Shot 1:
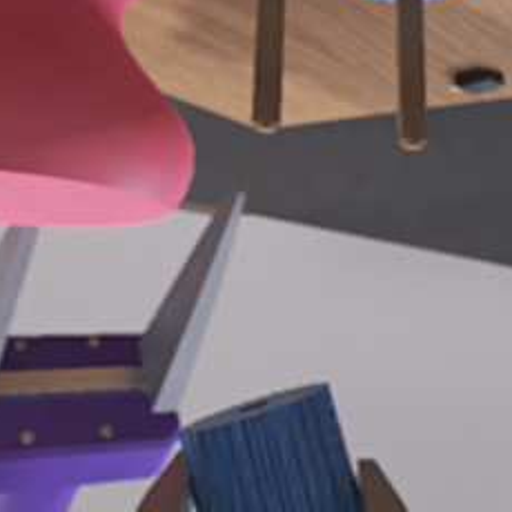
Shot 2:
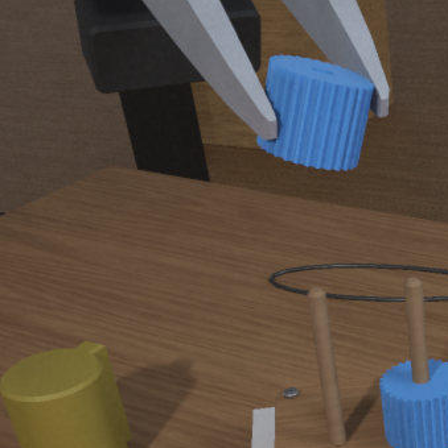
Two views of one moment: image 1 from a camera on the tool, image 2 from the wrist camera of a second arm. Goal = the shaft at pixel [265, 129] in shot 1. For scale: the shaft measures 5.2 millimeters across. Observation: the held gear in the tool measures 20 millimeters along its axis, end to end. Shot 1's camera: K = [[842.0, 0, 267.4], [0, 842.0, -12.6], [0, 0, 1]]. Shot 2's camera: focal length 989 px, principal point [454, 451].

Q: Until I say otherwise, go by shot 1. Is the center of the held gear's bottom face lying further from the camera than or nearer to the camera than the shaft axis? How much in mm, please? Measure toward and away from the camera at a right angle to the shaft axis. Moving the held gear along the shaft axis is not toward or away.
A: further, 11 mm
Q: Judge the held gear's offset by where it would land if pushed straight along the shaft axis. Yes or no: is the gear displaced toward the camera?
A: No
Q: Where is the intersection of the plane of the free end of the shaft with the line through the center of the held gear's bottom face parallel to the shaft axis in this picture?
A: [265, 144]
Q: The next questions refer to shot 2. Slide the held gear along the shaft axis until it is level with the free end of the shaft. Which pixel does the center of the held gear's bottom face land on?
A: [329, 306]
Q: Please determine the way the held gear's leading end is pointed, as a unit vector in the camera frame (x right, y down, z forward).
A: [-0.25, 0.84, 0.48]
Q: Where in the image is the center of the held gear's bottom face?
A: [307, 152]
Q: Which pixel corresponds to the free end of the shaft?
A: [315, 290]
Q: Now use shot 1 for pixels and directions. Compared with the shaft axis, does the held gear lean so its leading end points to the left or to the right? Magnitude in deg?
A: left, 18°
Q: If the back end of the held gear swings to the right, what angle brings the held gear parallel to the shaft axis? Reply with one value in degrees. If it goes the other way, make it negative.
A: -18
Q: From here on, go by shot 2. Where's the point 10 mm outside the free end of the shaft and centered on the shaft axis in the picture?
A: [311, 257]
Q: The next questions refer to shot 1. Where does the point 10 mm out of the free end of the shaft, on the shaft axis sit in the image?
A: [263, 190]
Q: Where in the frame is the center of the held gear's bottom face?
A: [254, 406]
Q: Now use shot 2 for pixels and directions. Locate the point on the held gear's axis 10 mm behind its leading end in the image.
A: [315, 111]
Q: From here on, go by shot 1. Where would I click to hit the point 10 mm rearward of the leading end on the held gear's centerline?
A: [271, 475]
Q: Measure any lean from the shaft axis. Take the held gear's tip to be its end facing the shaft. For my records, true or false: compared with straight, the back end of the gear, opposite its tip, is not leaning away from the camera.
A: False
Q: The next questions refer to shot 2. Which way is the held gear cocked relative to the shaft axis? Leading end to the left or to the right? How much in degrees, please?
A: left, 18°
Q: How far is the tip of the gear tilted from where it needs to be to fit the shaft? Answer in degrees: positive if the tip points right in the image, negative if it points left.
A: -18°
